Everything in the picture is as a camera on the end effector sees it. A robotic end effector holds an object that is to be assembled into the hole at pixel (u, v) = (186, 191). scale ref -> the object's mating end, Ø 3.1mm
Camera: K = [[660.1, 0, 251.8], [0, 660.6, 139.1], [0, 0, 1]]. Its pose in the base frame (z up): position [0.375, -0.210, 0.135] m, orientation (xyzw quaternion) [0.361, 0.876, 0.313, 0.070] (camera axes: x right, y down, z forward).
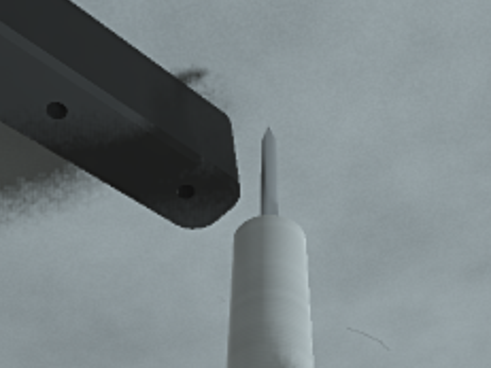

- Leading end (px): (269, 127)
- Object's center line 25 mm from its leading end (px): (269, 214)
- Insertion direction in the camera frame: [-0.10, -0.60, 0.79]
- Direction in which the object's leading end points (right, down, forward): [0.02, -0.61, 0.80]
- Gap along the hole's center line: 2 mm
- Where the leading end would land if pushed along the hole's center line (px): (267, 121)
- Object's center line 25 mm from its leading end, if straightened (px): (287, 213)

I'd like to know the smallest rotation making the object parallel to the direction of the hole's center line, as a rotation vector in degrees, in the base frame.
[-5, -5, 0]

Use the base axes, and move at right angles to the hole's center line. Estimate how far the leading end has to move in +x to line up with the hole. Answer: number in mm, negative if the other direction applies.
25

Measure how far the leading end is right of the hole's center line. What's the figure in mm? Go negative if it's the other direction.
19

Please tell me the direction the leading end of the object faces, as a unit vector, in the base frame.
[-0.09, 0.08, -0.99]

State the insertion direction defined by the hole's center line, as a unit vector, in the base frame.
[0.00, 0.00, -1.00]

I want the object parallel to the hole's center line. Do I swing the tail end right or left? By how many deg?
7.1 degrees right

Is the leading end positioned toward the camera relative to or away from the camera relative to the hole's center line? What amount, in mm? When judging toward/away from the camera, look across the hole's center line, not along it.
16 mm toward

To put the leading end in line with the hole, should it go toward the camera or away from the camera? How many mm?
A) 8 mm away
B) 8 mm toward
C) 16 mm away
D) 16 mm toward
C
